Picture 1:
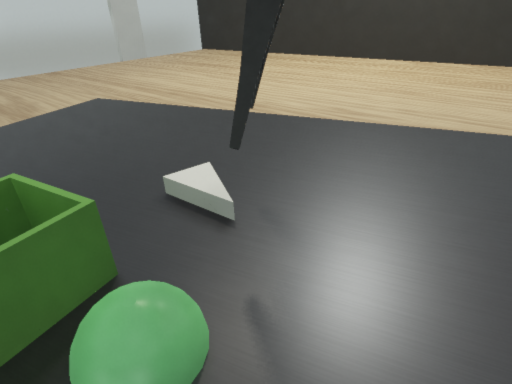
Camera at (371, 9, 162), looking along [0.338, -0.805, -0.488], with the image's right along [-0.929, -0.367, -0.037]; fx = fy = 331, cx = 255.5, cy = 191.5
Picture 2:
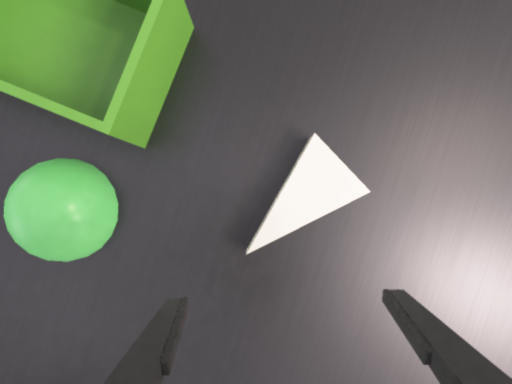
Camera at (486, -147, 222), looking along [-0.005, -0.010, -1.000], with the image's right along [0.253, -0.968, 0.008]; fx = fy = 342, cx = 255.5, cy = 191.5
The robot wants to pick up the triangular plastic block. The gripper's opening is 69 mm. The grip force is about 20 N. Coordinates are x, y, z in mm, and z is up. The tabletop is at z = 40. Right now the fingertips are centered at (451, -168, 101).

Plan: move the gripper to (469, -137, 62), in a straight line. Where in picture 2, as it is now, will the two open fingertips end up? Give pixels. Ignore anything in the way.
(151, 221) and (298, 215)

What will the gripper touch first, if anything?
Nothing
